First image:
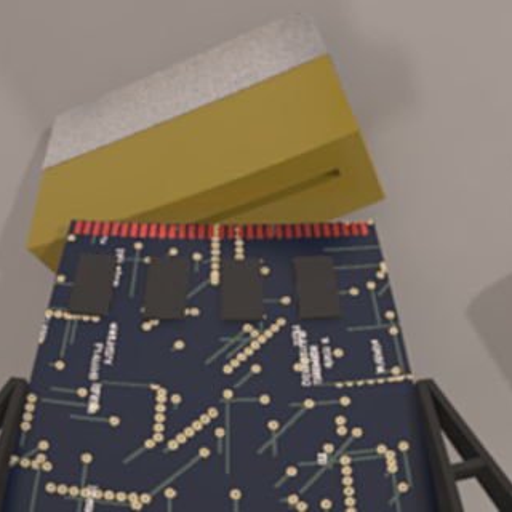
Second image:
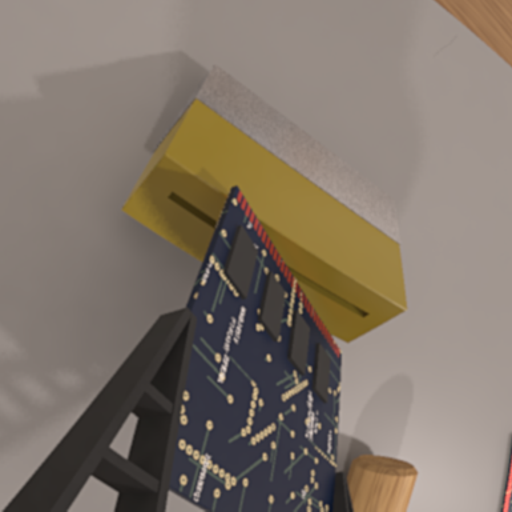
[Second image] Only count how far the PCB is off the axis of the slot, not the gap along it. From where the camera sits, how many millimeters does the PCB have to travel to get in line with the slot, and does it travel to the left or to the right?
5.0 mm, to the left
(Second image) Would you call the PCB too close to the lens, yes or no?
No
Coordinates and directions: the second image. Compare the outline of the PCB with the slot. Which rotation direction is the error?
Clockwise
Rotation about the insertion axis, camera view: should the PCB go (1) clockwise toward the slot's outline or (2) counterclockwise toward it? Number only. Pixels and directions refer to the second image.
2
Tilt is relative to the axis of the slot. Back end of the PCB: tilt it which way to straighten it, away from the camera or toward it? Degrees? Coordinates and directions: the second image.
Away from the camera, 4°
